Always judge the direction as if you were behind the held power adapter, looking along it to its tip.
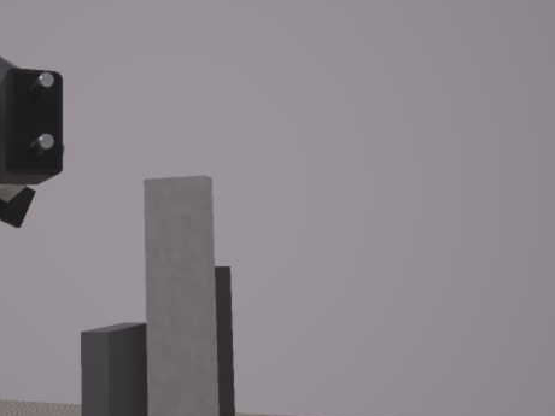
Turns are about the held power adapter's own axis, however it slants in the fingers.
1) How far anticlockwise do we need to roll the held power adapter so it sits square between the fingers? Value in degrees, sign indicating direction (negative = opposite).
25

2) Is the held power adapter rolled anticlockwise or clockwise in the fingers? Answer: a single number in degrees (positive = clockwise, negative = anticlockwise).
25
